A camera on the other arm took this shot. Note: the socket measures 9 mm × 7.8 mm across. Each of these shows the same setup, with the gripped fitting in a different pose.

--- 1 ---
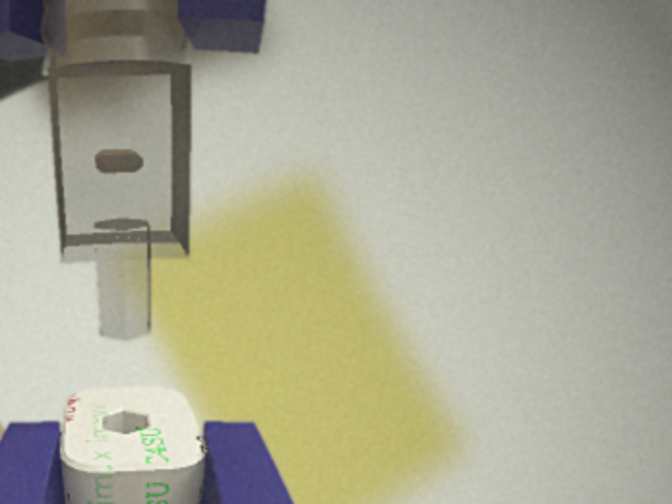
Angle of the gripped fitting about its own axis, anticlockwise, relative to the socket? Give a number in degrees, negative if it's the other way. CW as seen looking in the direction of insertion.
0

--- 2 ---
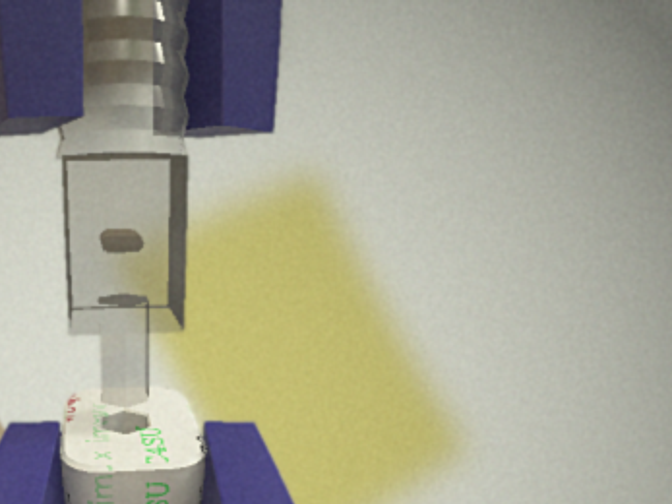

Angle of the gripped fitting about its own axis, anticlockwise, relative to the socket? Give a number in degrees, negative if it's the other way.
0

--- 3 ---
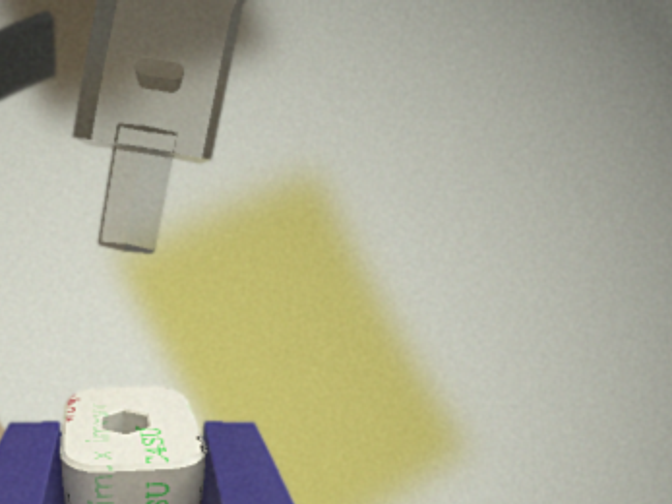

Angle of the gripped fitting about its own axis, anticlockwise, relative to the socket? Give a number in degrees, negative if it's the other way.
-7
